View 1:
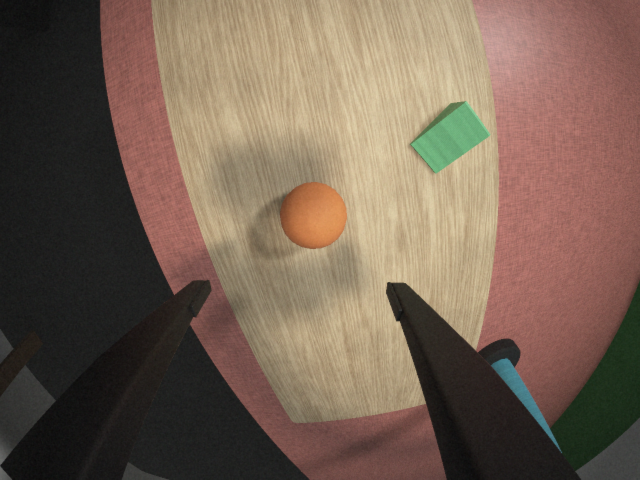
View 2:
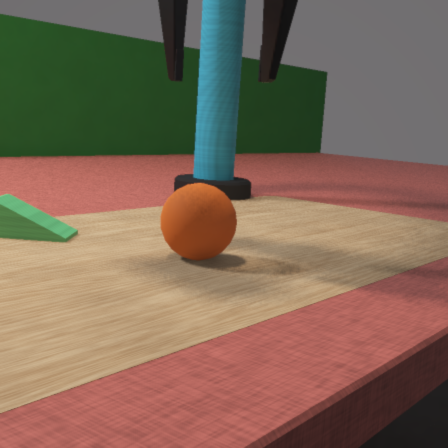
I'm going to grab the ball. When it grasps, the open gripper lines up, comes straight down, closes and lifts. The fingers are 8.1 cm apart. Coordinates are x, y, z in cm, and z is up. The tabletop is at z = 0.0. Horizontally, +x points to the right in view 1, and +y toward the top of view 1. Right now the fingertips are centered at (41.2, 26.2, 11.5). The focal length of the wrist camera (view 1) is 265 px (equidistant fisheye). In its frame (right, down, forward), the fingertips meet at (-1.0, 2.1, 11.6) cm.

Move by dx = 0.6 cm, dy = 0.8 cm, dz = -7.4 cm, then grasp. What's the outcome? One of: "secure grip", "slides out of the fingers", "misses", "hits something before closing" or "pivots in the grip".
slides out of the fingers

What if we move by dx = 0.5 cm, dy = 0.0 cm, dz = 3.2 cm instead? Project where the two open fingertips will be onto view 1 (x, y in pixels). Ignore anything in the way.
(195, 330) and (417, 334)

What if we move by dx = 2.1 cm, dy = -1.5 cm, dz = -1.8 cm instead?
(263, 291) and (412, 290)
